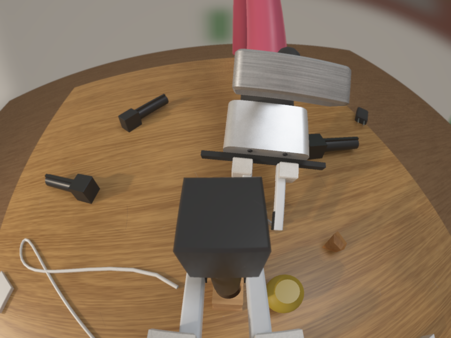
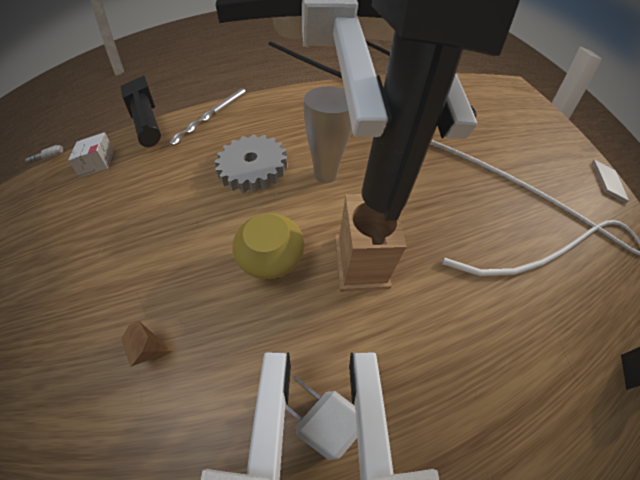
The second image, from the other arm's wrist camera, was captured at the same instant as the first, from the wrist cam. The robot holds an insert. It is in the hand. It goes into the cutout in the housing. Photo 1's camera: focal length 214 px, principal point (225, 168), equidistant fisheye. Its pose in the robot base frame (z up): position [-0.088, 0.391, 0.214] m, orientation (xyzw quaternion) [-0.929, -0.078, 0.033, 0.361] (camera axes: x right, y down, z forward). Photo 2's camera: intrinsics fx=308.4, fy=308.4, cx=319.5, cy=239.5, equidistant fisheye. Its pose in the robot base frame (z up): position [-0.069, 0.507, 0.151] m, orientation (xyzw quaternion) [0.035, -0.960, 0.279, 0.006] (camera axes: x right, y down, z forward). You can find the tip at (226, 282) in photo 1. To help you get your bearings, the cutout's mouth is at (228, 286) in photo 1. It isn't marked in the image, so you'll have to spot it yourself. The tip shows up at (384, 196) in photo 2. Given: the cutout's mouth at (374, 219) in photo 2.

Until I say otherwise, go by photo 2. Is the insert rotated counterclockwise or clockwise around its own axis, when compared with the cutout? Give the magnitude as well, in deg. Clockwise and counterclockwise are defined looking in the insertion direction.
Counterclockwise, 3 degrees
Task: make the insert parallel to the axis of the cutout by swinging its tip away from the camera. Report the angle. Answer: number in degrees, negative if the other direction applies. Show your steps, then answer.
If it were straight, the insert would be seen about 43° from end-on
It's seen about 43° from end-on
Its back end leans 43 - 43 = 0°
Answer: 0
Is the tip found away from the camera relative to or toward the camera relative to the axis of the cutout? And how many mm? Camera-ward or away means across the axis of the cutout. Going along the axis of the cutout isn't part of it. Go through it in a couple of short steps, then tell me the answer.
Tip at (384, 196), cutout at (374, 219)
Gap along the axis ≈ 15.5 mm
Pushed straight in, it lands at (377, 218)
Its miss has a component of 1.7 px away from the camera
Scale that way ≈ 1.74 px/mm
Offset = 1.7 / 1.74 = 1.0 mm
Answer: Away, 1.0 mm
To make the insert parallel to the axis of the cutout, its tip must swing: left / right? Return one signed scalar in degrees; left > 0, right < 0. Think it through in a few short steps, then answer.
Tip at (384, 196)
50 mm back along its center line: (415, 91)
If it were straight, that would be at (413, 90)
The difference has a component of 2.2 px right
At about 3.32 px/mm, that's 2.2 / 3.32 = 0.7 mm
Its back end leans asin(0.7 / 50) = 1° that way, so its tip points left
Answer: -1
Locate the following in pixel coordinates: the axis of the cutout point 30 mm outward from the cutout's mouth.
(388, 172)
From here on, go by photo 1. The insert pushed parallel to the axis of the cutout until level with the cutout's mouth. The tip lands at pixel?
(226, 286)
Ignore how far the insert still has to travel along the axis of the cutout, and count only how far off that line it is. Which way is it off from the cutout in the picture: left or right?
Left
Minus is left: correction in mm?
1.3 mm
